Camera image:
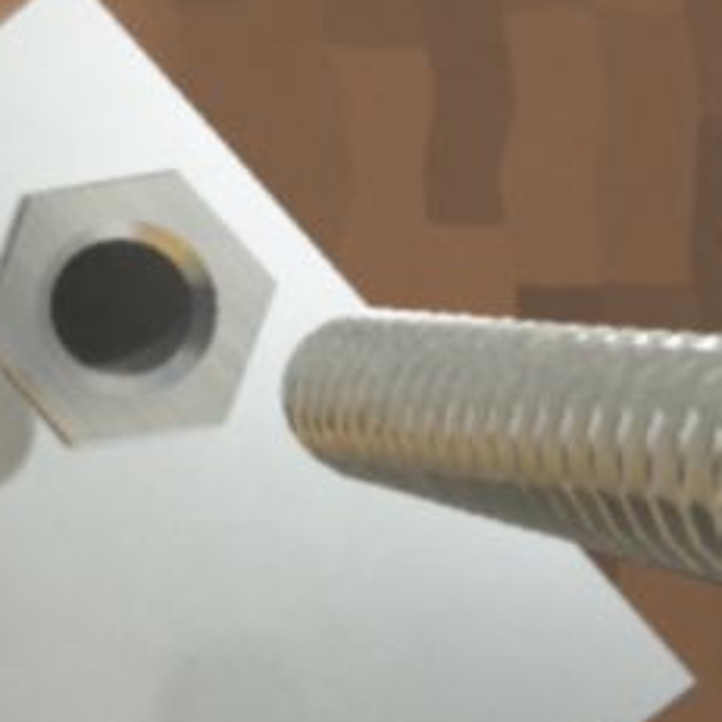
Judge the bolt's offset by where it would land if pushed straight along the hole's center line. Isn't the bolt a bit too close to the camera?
No
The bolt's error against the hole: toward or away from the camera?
Away
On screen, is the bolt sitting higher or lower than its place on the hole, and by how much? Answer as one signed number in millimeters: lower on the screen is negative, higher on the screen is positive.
-5 mm
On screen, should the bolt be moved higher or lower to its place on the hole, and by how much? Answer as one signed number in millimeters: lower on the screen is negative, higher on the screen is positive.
+5 mm
